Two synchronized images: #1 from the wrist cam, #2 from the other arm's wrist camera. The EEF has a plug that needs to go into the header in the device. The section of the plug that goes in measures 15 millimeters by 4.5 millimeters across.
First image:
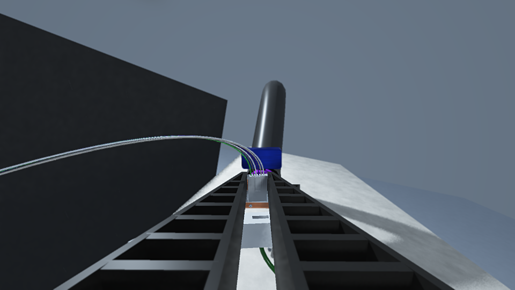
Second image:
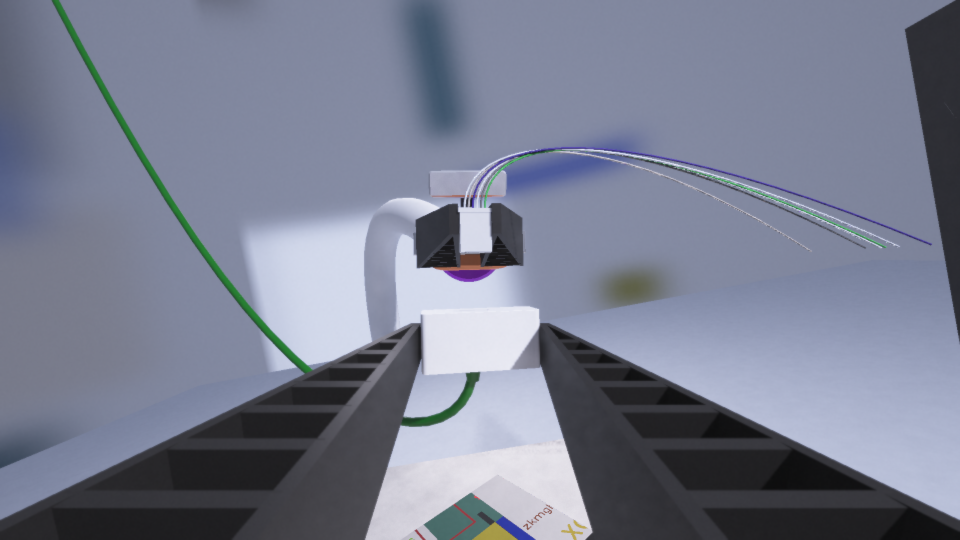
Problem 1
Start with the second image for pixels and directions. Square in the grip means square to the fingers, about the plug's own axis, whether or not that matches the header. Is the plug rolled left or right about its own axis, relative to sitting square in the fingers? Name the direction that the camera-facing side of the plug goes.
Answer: Right
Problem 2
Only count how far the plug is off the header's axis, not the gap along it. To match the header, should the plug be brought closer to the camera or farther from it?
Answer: Closer
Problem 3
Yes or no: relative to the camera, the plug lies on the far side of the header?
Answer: Yes
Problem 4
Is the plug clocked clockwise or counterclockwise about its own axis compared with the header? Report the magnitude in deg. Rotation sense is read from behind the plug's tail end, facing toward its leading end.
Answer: Counterclockwise, 3°
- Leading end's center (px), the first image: [257, 200]
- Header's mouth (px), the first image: [260, 217]
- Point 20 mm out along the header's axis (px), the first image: [260, 196]
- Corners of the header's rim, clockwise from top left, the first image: [252, 216], [268, 215], [269, 218], [252, 218]
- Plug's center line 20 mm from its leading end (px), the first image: [257, 176]
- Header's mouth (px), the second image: [471, 310]
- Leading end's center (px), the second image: [475, 252]
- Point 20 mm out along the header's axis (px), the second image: [470, 263]
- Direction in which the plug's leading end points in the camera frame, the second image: [0.03, 1.00, -0.02]
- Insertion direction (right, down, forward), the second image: [0.03, 1.00, -0.02]
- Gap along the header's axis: 25.9 mm
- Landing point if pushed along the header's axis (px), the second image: [477, 306]
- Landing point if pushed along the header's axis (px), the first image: [256, 229]
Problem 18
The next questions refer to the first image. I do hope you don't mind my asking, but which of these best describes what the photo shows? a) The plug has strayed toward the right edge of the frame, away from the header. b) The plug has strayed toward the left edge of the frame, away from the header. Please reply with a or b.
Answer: b
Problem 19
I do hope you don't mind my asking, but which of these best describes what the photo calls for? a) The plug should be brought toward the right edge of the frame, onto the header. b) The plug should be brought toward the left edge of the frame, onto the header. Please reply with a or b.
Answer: a
